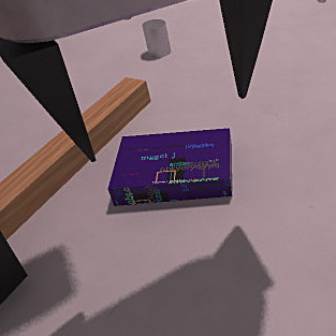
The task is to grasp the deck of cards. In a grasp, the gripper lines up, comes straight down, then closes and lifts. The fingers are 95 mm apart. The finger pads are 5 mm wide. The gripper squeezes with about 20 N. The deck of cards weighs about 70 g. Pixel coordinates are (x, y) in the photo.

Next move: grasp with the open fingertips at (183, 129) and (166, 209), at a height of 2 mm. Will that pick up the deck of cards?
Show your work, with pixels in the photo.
Way in: clear.
The fingers overlap it by 15 mm from their tips.
Width at the pads: 59 mm
Once gripped, the pads press on it head-on.
Weight: about 70 g
Center of mass: (174, 165), 1 mm horizontally from the middle of where it's gripped
The pads can hold that.
Answer: Yes.
